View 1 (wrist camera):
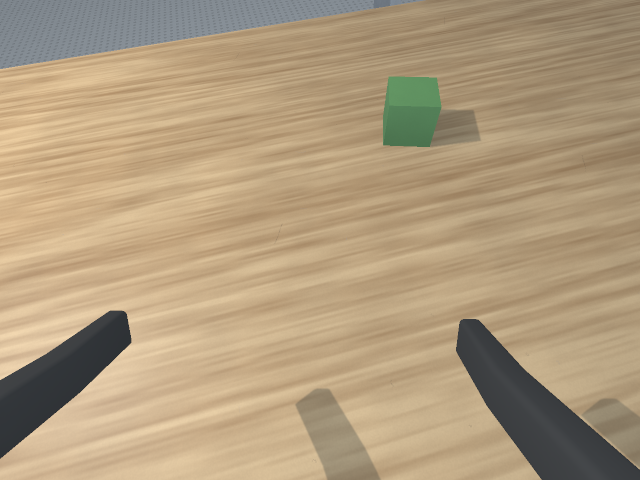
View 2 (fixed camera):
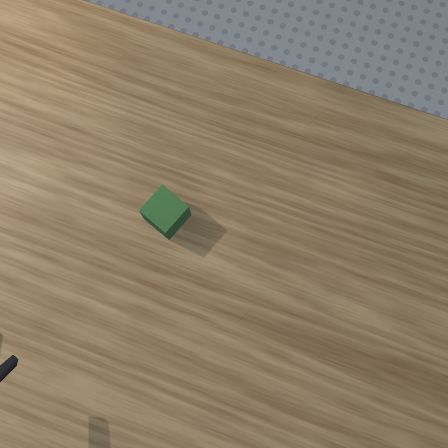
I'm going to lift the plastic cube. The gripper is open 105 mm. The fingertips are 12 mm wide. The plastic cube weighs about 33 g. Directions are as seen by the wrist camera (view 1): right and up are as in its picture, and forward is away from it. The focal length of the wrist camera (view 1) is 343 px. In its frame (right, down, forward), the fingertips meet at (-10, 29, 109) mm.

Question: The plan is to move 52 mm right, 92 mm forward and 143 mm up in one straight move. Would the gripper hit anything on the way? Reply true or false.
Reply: false

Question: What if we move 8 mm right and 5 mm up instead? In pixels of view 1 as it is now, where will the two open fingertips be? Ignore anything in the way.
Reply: (154, 311) and (484, 319)

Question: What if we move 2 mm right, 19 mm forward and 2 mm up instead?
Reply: (163, 310) and (443, 317)

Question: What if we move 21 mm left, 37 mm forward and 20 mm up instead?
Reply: (128, 259) and (371, 263)
